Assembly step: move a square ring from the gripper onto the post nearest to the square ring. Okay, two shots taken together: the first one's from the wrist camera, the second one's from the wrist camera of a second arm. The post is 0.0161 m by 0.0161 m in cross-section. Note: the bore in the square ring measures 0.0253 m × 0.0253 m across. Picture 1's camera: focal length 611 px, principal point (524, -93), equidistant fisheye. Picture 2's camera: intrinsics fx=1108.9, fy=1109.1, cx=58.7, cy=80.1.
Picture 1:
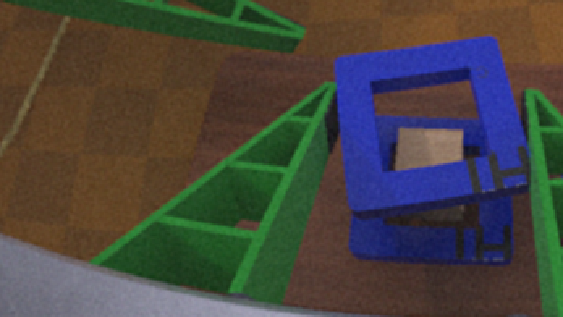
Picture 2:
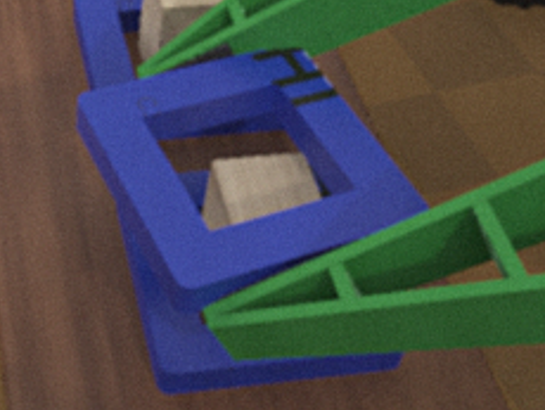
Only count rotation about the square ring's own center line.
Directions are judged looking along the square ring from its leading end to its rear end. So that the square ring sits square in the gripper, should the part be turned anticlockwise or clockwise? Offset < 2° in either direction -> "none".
Anticlockwise
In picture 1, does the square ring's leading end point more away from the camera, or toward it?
Away
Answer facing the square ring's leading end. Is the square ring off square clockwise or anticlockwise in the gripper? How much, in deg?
12.7° clockwise
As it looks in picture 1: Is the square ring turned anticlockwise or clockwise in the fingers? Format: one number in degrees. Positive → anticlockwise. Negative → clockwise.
12.7
